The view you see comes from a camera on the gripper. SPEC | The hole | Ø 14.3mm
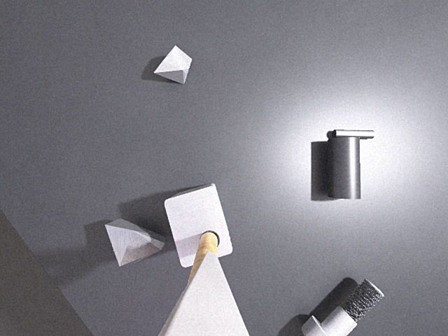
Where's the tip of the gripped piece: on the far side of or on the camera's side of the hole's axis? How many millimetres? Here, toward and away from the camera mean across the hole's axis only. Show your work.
Leading end at (208, 240), hole at (209, 240)
Gap along the axis ≈ 0.5 mm
Pushed straight in, it lands at (208, 240)
Its miss has a component of 0.4 px towards the camera
Scale that way ≈ 1.26 px/mm
Offset = 0.4 / 1.26 = 0.3 mm
So: 0.3 mm to the camera's side
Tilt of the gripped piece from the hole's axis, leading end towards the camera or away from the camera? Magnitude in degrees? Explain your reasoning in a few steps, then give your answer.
Leading end at (208, 240)
10 mm back along its center line: (208, 244)
If it were straight, that would be at (208, 244)
The difference has a component of 0.7 px away from the camera
At about 1.35 px/mm, that's 0.7 / 1.35 = 0.5 mm
Its tail end leans asin(0.5 / 10) = 3° that way, so its leading end points towards the camera
So: 3° towards
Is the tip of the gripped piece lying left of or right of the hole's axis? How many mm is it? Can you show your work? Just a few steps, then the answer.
Leading end at (208, 240), hole at (209, 240)
Gap along the axis ≈ 0.5 mm
Pushed straight in, it lands at (208, 240)
Its miss has a component of 1.0 px left
Scale that way ≈ 1.24 px/mm
Offset = 1.0 / 1.24 = 0.8 mm
So: 0.8 mm left
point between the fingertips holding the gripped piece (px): (203, 269)
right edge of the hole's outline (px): (218, 241)
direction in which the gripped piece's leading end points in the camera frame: [0.00, 0.00, 1.00]
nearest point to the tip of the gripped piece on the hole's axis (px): (209, 240)
